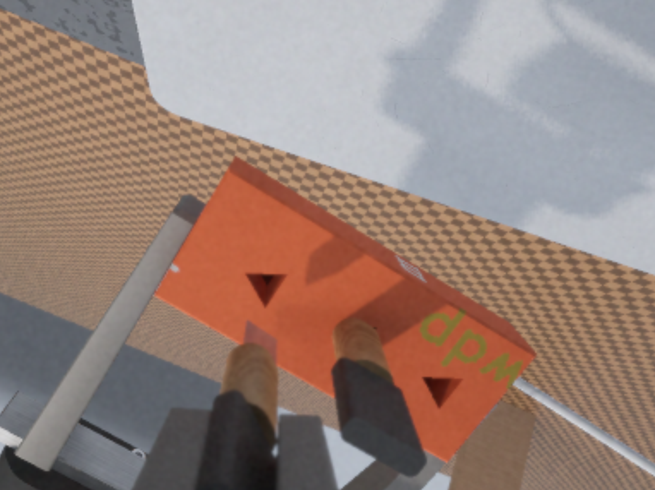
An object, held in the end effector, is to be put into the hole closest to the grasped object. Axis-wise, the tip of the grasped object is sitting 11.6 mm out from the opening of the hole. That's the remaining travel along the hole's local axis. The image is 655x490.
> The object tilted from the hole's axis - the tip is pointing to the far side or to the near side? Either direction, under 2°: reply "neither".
neither

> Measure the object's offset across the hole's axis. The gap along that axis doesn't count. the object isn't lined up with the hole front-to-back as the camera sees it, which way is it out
back, away from the camera

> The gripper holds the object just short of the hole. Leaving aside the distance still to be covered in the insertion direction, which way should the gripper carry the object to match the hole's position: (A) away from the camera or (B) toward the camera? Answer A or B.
B

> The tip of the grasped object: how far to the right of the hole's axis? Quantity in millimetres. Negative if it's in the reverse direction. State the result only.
-1.0

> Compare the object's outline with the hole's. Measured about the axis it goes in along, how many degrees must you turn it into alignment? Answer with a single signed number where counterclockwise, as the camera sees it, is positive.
+34 degrees

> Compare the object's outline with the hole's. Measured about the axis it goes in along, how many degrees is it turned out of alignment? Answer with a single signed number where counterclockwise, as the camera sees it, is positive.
-34 degrees
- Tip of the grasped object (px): (256, 335)
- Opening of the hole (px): (265, 285)
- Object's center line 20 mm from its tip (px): (250, 383)
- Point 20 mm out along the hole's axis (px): (262, 321)
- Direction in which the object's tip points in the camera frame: [0.05, -0.31, 0.95]
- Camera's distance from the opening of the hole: 13.5 cm
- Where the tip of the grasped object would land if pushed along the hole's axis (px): (258, 313)
